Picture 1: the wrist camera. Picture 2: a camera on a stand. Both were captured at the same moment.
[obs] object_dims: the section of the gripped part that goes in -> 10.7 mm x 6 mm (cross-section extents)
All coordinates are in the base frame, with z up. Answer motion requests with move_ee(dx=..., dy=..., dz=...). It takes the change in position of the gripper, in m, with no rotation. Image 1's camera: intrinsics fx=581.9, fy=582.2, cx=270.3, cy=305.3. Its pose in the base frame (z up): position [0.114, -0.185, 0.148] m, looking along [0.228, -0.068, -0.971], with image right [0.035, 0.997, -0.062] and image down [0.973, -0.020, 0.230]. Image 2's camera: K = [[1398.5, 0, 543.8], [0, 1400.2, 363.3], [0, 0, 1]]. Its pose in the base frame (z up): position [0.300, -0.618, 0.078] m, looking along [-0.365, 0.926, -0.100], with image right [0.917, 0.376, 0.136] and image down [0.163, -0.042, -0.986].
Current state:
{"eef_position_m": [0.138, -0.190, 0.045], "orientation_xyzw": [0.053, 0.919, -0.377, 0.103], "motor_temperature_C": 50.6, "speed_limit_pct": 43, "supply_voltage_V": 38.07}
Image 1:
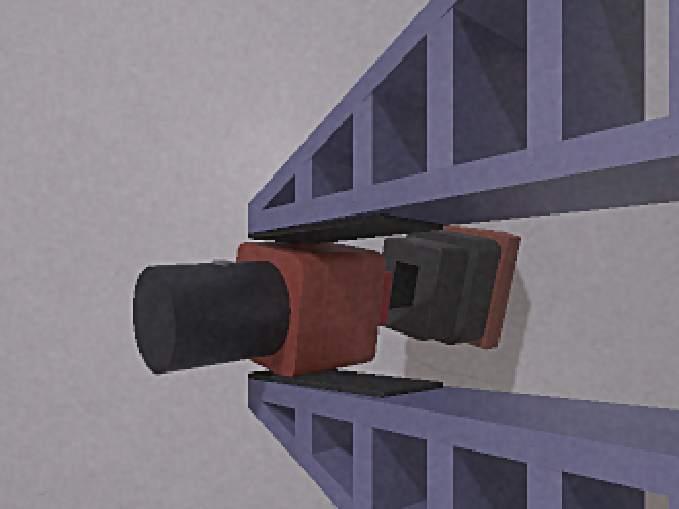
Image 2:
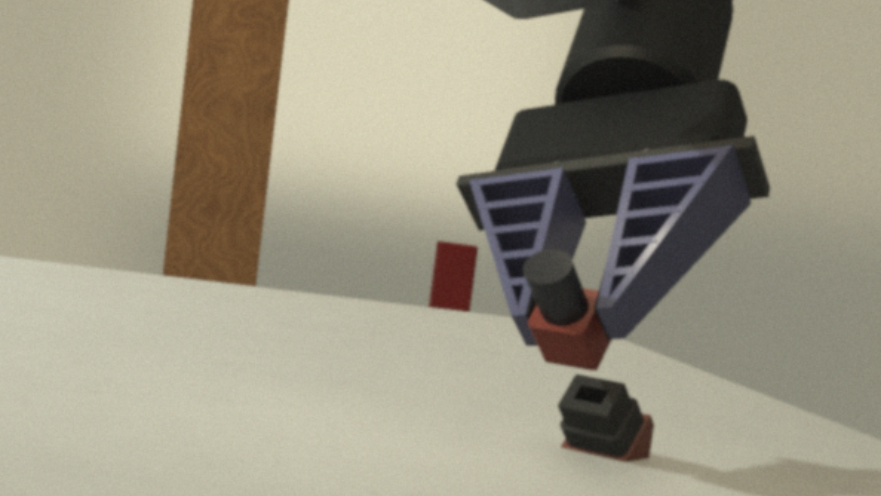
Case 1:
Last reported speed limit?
43%

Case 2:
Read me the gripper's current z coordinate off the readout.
0.045 m
